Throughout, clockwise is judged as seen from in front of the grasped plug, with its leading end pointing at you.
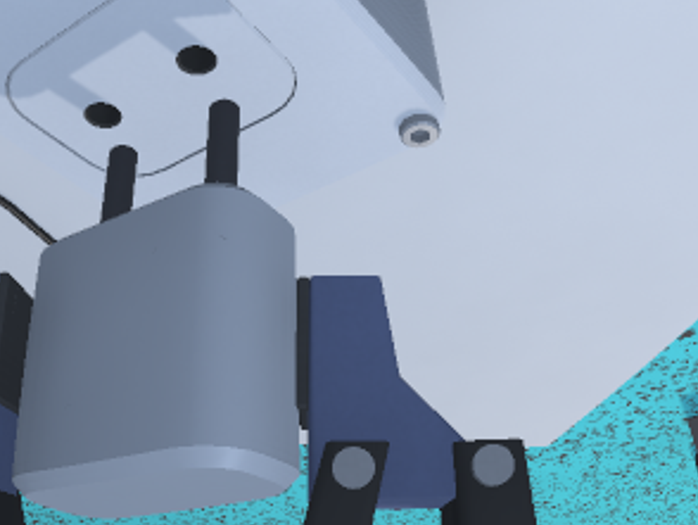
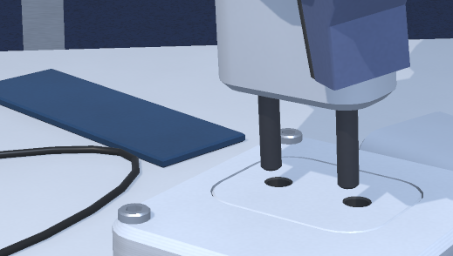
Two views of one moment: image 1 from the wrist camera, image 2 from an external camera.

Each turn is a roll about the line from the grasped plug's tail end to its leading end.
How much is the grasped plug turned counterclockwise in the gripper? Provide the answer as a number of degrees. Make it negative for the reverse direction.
-30.3
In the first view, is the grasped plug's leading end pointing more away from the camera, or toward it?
away
